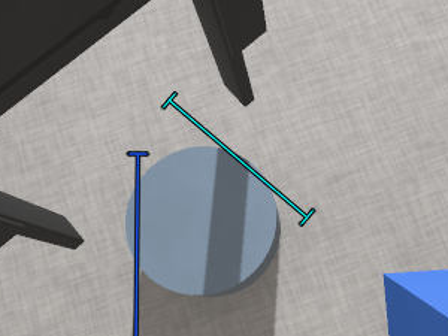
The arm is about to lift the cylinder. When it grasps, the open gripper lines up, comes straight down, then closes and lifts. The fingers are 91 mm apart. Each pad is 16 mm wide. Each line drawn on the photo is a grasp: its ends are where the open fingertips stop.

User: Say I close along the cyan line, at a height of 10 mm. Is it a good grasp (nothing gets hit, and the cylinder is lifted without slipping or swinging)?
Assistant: No.
